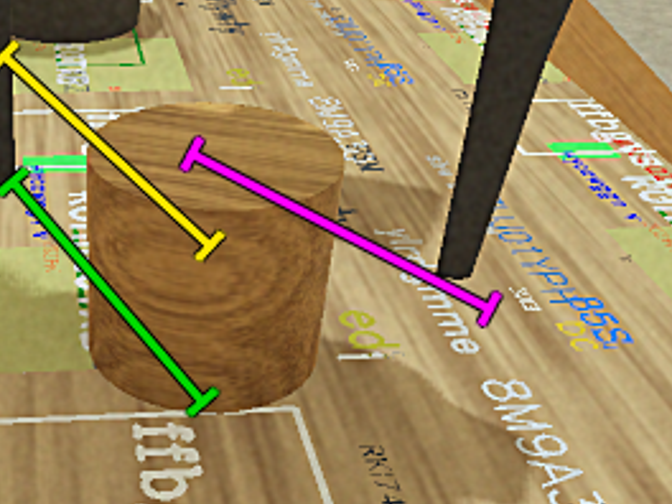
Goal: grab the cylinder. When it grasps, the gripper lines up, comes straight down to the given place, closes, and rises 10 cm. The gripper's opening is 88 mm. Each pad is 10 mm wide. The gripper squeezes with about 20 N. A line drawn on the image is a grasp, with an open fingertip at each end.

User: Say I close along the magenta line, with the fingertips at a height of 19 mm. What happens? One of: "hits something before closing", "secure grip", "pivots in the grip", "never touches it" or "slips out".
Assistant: never touches it
